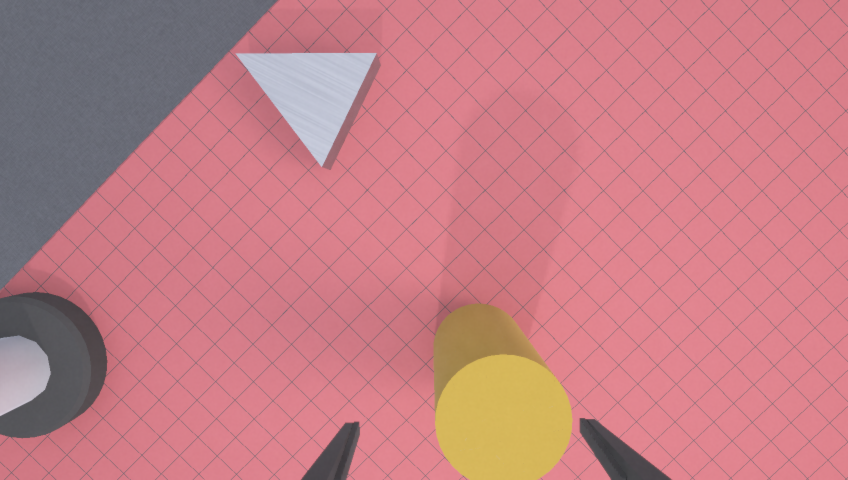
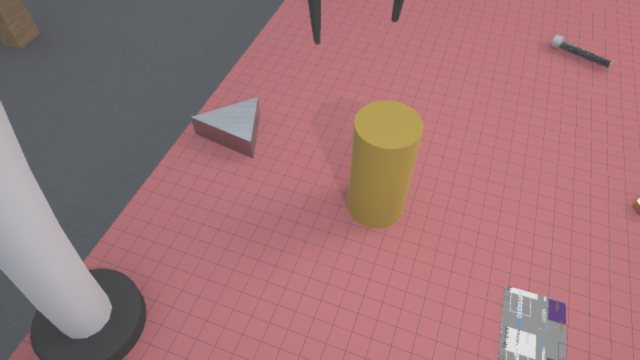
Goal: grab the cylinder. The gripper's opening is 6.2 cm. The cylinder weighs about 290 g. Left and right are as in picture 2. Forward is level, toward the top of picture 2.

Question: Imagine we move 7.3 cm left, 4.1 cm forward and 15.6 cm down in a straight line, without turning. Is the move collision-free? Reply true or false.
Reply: true
